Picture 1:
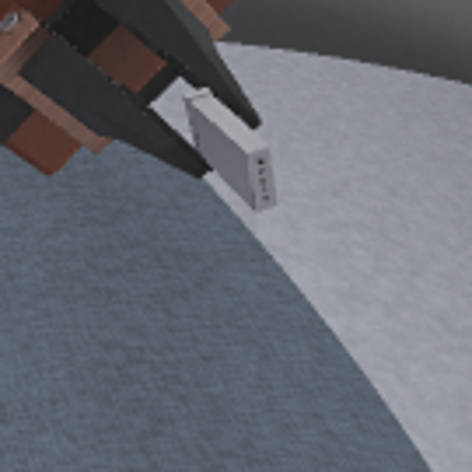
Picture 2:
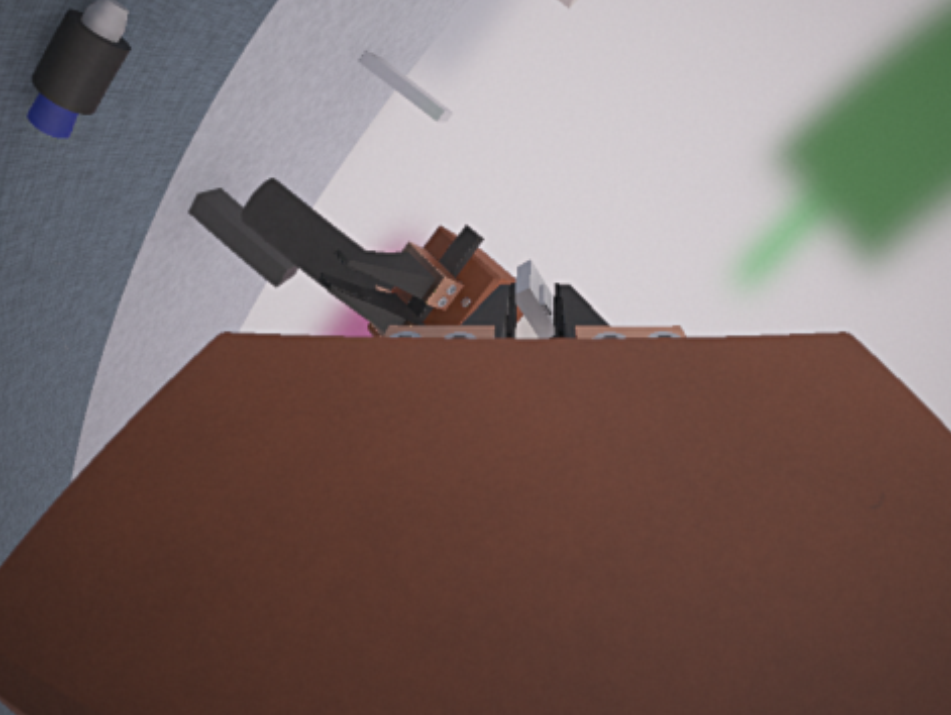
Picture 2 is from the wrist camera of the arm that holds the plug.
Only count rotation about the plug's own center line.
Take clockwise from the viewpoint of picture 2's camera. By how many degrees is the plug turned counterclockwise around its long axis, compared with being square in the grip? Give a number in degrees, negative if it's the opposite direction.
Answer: 29.8

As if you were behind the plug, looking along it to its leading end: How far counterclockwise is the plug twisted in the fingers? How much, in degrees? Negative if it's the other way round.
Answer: 29.8

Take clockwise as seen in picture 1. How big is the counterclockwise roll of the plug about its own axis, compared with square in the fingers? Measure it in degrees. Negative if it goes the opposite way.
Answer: -29.8
